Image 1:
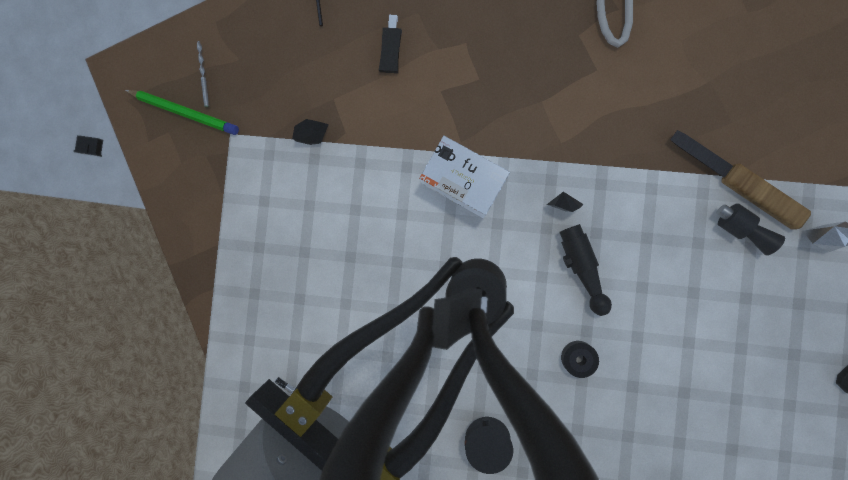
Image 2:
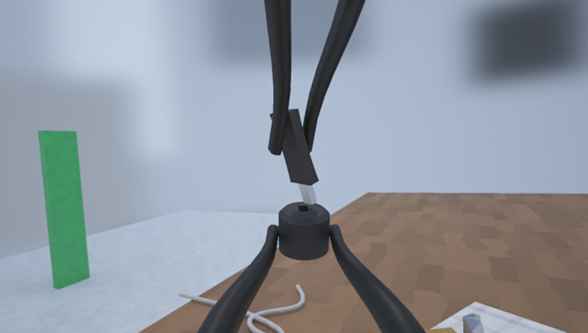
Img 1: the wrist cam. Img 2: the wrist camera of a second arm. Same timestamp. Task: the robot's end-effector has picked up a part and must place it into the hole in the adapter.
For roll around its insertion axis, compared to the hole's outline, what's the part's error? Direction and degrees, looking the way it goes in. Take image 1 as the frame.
Counterclockwise 34°
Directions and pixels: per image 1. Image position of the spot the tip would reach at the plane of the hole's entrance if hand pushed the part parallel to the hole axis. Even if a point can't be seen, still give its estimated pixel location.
(482, 302)
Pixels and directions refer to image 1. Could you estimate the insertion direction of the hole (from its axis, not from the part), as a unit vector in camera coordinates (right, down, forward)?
[0.17, -0.18, 0.97]
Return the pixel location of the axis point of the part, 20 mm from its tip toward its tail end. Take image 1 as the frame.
(467, 311)
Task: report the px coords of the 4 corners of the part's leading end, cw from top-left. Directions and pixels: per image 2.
(303, 202), (309, 199), (317, 201), (311, 205)
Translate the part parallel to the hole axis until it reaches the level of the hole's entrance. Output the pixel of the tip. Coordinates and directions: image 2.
(310, 208)
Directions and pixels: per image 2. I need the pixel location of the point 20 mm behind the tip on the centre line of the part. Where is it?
(299, 166)
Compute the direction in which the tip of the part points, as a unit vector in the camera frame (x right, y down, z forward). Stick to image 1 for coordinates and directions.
[0.40, -0.01, 0.92]
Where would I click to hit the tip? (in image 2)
(310, 202)
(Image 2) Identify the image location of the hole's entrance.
(303, 208)
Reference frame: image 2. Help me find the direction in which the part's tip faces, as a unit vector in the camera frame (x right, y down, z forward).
[0.28, 0.92, 0.29]
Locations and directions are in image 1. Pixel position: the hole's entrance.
(476, 296)
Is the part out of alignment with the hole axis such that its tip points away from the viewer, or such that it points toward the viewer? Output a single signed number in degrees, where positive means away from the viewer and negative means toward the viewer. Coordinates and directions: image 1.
7
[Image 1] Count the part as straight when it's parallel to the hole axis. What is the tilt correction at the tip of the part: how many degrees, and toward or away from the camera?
7° toward the camera
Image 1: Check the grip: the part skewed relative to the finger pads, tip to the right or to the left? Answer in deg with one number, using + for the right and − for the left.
22
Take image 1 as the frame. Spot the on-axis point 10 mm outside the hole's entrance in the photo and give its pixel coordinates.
(475, 303)
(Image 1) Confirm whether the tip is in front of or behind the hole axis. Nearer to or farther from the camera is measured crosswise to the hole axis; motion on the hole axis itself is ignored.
Behind
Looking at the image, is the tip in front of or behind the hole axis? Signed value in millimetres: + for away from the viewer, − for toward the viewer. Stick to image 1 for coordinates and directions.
1.9
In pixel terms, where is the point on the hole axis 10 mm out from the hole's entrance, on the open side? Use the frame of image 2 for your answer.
(303, 189)
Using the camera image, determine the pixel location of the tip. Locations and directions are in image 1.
(482, 304)
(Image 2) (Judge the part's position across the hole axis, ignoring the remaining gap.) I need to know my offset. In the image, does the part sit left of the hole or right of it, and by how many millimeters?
Right of it, 3.6 mm
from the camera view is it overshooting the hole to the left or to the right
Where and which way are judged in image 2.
to the right
